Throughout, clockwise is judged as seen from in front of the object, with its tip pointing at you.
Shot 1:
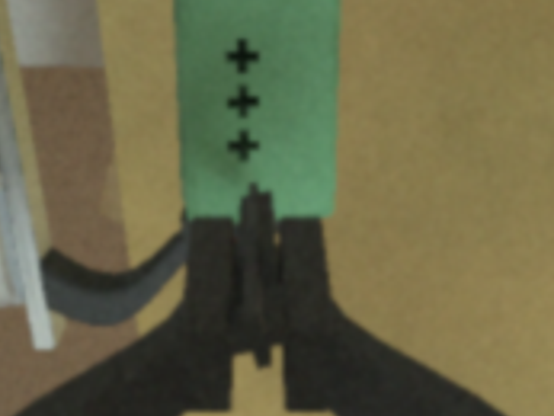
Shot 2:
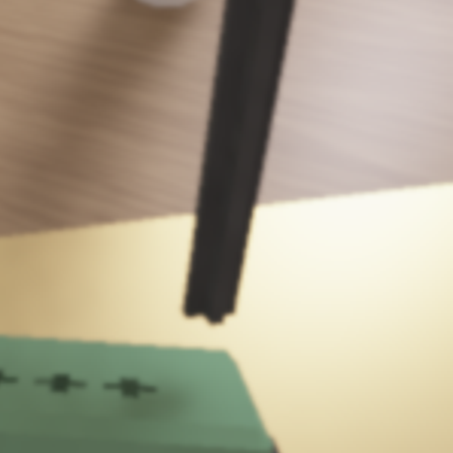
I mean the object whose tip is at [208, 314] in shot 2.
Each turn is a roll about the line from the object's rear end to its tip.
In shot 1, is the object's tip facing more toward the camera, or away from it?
Away
